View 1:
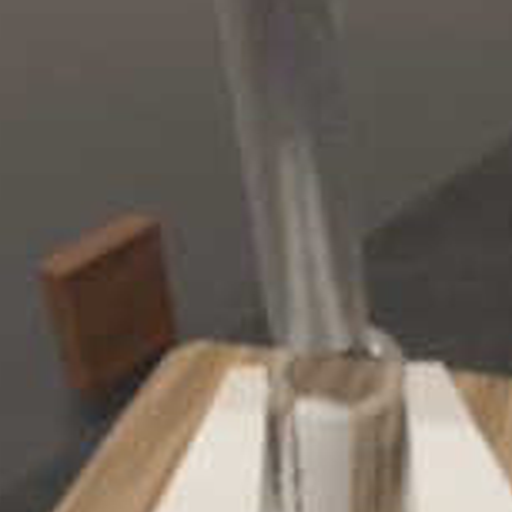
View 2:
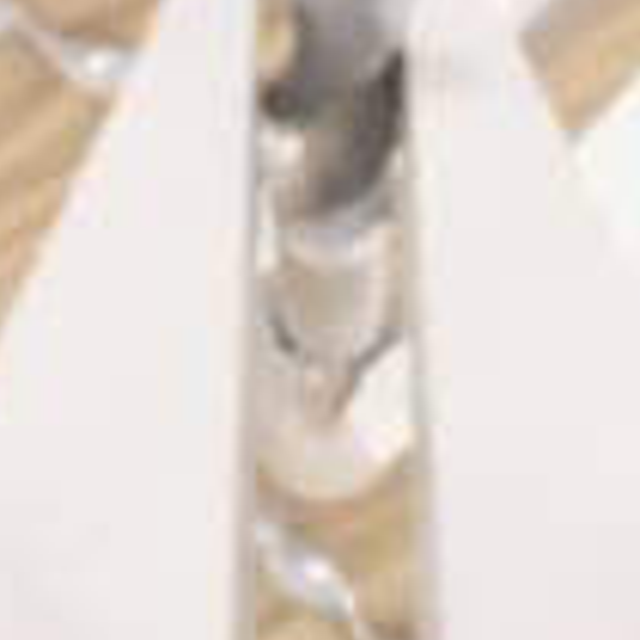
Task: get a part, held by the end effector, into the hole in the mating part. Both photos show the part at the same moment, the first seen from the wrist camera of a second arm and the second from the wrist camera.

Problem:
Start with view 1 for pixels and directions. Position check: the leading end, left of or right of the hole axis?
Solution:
left
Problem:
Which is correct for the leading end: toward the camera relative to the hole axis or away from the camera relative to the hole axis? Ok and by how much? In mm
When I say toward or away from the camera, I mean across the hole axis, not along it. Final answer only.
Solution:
away, 0.7 mm
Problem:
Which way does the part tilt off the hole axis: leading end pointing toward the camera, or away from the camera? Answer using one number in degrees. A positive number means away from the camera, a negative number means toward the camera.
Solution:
-5.0
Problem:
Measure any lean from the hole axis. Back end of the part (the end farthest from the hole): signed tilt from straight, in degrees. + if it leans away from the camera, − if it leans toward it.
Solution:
5.0°
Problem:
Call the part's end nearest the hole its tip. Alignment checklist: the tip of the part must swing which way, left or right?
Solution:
left
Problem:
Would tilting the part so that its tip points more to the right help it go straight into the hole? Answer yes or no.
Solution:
no
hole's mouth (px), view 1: (336, 368)
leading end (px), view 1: (320, 333)
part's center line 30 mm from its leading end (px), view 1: (292, 111)
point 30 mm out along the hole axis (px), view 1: (333, 171)
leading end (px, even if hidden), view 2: (332, 311)
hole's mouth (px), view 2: (324, 311)
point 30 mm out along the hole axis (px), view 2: (323, 224)
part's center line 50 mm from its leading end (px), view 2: (331, 206)
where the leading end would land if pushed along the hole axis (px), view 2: (332, 326)
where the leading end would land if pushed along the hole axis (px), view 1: (320, 365)
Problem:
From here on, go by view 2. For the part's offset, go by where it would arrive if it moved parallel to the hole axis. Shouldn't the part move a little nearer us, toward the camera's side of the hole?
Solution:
No
